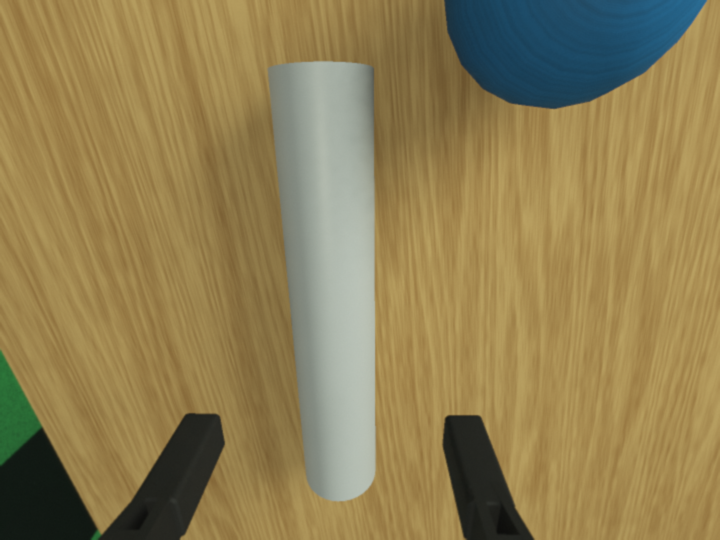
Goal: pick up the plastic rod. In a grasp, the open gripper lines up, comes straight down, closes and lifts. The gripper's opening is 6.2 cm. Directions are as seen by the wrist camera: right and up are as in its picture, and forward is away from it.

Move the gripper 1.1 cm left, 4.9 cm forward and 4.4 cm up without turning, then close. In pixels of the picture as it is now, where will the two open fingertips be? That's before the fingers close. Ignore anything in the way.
(238, 272) and (388, 272)

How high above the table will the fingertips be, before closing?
1.5 cm

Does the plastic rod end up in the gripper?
Yes
